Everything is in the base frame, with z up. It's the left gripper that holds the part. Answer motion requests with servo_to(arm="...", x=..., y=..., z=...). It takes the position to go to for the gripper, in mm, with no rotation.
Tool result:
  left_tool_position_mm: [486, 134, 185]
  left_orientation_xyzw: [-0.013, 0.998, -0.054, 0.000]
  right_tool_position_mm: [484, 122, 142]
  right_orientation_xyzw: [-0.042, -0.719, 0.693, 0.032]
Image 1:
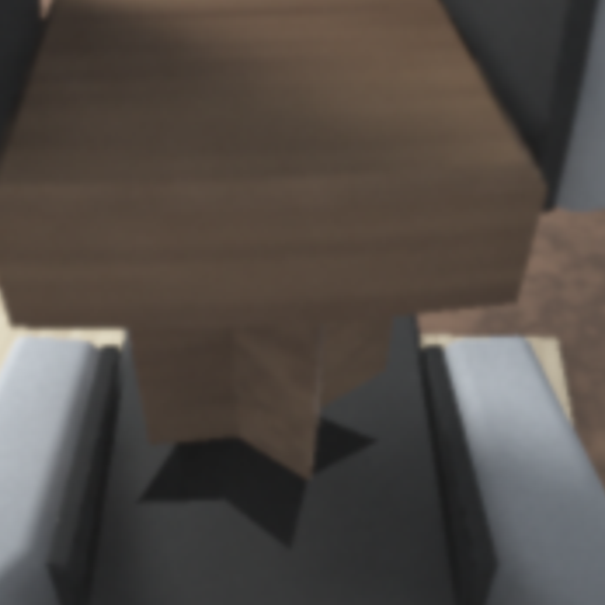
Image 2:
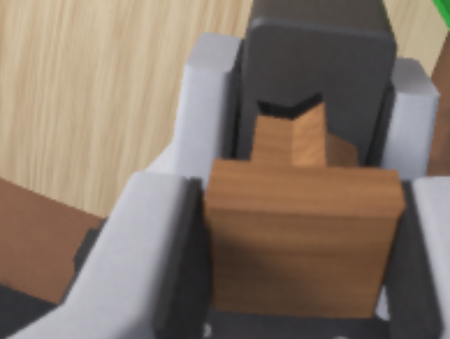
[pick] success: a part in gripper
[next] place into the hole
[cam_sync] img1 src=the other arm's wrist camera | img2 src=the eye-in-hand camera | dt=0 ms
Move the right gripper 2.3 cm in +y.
servo_to(arm="right", x=484, y=145, z=142)
